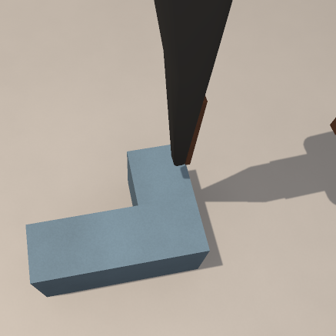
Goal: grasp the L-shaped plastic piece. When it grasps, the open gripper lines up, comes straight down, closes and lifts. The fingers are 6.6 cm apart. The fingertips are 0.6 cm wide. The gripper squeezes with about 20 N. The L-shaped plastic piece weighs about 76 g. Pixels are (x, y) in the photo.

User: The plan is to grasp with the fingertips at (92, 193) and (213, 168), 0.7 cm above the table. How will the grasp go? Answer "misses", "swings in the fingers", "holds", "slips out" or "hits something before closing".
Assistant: holds
